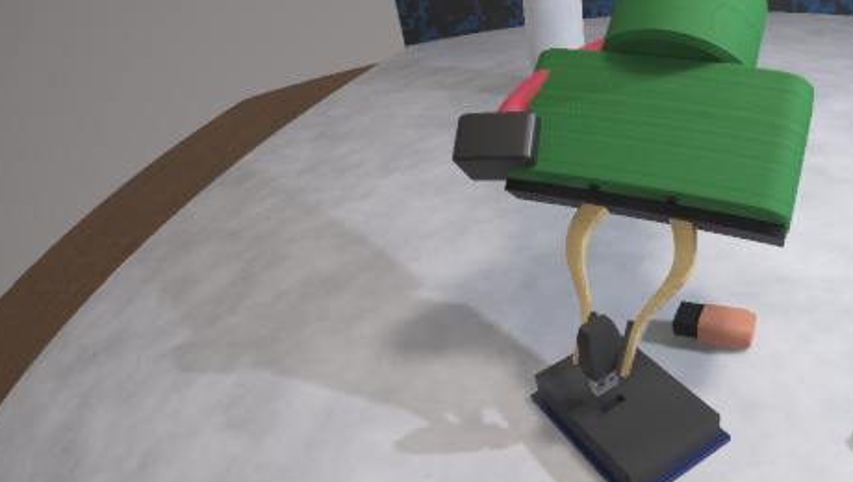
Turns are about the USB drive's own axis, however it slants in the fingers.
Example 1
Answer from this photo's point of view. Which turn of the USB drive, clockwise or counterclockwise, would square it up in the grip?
counterclockwise

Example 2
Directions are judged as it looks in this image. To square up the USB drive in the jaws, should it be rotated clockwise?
no

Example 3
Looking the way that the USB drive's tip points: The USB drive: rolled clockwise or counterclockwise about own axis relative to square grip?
clockwise

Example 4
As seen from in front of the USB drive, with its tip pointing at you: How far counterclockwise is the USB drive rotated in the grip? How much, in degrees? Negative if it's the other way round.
+31
